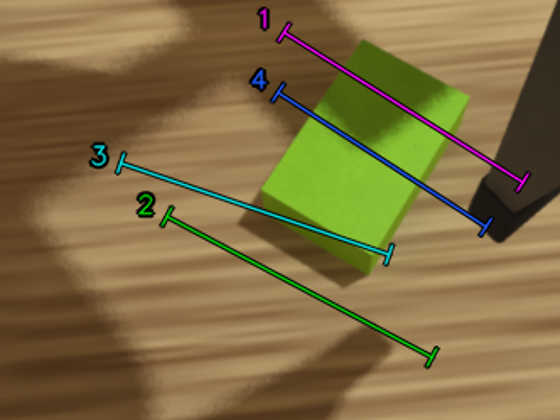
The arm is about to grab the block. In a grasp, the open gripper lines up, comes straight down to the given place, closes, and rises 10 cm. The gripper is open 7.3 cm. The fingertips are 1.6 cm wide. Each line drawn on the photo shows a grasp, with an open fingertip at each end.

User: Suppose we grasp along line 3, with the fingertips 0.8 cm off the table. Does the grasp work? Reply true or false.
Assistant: false
